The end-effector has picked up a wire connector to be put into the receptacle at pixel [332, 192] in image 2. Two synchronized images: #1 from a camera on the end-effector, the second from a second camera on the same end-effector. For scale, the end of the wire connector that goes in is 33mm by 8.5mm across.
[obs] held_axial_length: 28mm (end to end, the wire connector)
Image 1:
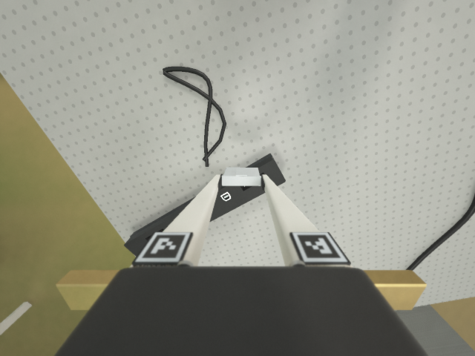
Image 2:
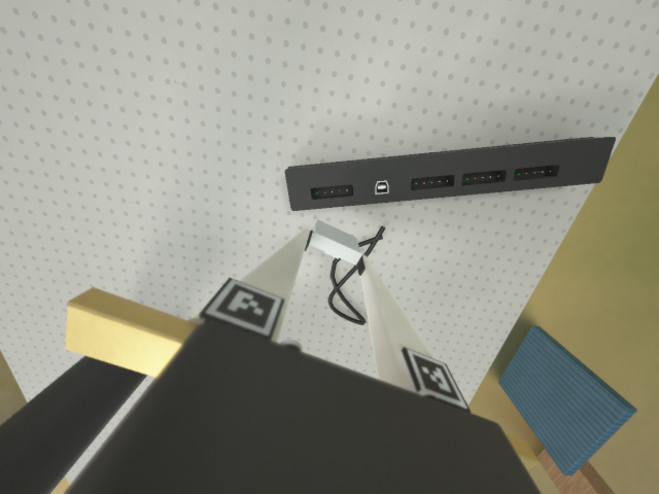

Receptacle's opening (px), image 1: [253, 181]
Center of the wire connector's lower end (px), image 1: [241, 171]
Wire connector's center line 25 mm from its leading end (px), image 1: [241, 179]
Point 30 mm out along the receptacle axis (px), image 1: [255, 193]
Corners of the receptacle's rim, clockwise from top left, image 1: [239, 185], [263, 172], [267, 178], [243, 191]
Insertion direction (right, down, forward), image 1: [0.00, -0.39, 0.92]
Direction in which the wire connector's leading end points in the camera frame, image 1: [0.02, -0.36, 0.93]
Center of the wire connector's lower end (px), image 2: [335, 233]
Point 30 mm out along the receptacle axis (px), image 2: [331, 199]
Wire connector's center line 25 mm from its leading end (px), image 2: [335, 247]
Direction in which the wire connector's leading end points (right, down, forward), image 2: [-0.01, -0.42, 0.91]
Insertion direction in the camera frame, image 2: [0.00, -0.39, 0.92]

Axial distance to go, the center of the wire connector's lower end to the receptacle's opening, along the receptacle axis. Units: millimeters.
Can't tell exactly at this size: about 7 to 27 mm. A closer look would settle it.
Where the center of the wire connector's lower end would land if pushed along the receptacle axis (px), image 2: [335, 224]
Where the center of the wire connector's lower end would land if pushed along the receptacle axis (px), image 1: [241, 164]

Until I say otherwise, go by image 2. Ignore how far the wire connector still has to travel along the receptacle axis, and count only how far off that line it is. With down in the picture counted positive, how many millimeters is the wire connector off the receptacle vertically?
26 mm

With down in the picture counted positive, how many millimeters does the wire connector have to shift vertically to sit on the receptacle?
-26 mm

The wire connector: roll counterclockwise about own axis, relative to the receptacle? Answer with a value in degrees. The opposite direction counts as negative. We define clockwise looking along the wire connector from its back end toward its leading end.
-32

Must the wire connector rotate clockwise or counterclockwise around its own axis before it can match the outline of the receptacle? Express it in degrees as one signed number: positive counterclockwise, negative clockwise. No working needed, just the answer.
+32

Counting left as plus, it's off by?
-2 mm

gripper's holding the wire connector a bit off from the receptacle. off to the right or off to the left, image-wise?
to the right

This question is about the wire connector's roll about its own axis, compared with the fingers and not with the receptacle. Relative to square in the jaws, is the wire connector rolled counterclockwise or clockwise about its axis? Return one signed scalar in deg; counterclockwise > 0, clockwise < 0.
0

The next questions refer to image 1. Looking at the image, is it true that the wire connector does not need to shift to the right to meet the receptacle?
No
